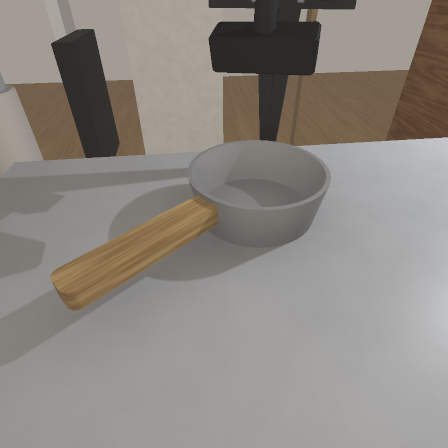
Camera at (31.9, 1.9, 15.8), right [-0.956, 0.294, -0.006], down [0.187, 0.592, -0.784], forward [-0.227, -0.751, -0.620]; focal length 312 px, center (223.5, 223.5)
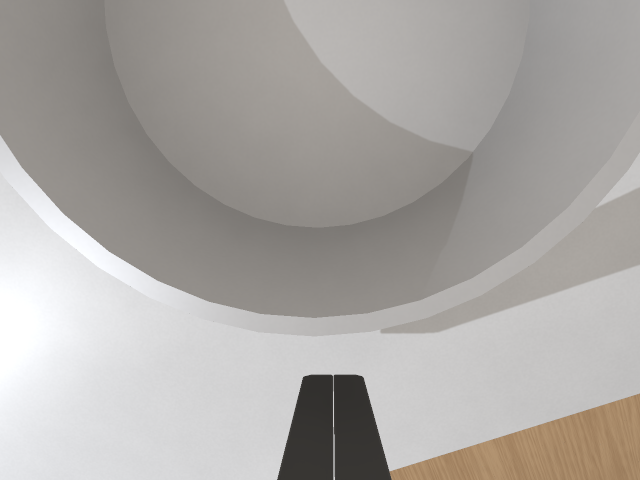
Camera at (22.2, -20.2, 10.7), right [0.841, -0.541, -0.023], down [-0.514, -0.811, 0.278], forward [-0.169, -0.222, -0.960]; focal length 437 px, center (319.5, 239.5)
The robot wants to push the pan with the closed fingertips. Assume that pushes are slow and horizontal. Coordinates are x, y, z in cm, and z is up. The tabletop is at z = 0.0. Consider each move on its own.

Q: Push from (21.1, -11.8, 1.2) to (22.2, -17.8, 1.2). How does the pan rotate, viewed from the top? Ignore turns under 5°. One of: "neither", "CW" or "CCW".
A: CCW

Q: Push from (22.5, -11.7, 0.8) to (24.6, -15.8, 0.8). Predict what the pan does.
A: It slides, and turns clockwise by about 20° (seen from above).

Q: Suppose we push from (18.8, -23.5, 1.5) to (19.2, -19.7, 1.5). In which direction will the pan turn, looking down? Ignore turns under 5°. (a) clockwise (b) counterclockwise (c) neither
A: a

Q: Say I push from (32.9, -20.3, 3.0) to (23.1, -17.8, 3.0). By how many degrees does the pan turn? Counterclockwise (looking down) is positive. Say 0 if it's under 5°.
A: 0

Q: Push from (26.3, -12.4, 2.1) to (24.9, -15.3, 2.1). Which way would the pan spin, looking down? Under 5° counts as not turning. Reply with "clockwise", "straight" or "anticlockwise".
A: straight

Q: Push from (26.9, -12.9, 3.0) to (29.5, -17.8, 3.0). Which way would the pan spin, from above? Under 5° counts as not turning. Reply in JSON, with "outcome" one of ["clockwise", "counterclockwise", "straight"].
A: {"outcome": "clockwise"}
